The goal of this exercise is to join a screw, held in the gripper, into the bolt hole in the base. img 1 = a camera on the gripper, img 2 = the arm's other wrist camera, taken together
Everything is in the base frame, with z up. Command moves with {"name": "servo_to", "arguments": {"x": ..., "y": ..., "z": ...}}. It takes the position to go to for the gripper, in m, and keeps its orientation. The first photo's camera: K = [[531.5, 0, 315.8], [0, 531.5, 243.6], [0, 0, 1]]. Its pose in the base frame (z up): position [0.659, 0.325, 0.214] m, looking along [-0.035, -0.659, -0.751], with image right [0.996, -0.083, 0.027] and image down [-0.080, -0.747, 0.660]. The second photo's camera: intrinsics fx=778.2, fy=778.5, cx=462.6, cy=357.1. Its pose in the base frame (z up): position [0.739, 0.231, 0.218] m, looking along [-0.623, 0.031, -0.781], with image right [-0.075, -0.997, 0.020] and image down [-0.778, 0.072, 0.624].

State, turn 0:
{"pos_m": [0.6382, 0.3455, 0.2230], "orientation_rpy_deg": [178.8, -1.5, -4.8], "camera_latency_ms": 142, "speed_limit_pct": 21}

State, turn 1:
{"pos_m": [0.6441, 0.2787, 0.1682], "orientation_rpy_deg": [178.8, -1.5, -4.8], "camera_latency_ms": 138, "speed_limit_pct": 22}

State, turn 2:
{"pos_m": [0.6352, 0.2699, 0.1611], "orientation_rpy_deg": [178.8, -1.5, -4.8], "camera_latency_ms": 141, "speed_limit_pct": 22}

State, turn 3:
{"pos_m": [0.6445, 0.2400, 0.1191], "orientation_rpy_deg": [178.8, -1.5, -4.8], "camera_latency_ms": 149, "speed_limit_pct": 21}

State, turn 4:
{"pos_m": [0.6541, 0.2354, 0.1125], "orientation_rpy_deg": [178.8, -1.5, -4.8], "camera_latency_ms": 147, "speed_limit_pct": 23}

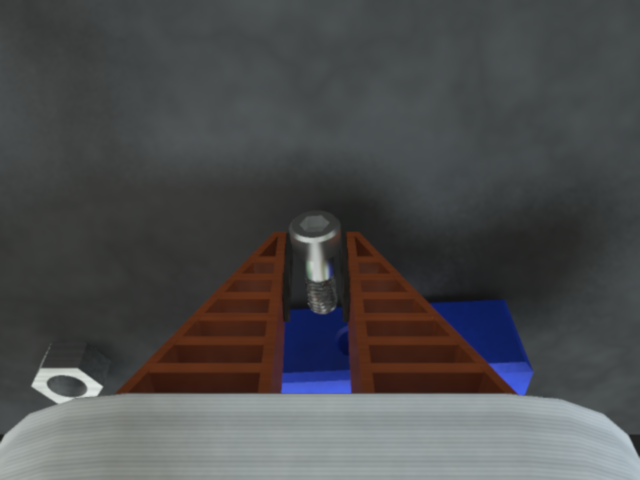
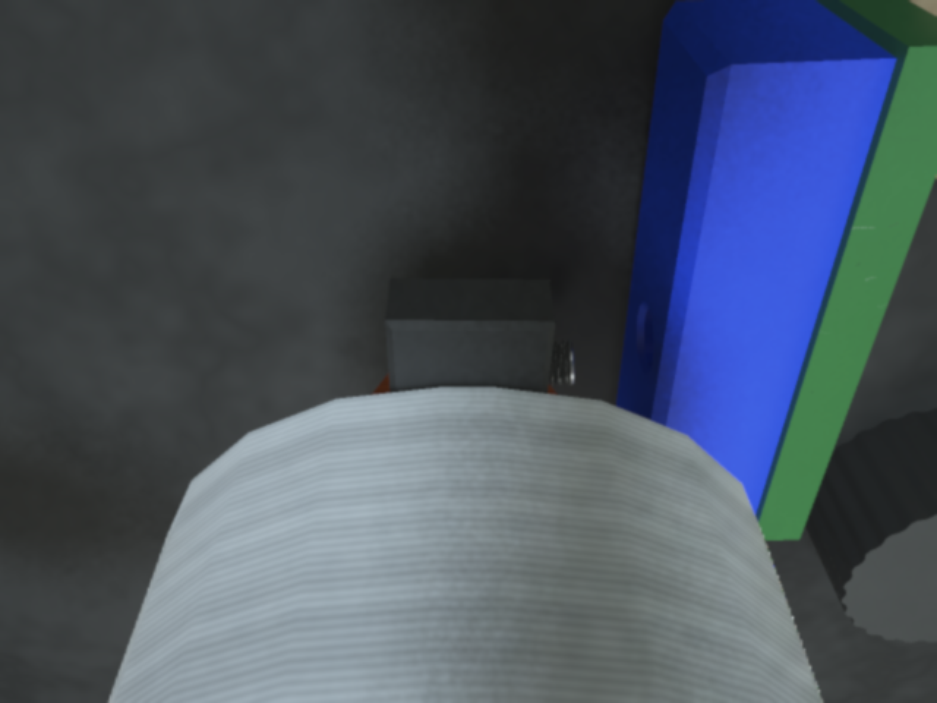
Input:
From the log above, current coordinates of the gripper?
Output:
[0.6541, 0.2354, 0.1125]
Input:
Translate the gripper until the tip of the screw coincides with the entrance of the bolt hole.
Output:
{"name": "servo_to", "arguments": {"x": 0.6620, "y": 0.2247, "z": 0.1175}}
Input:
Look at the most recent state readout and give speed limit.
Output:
23%
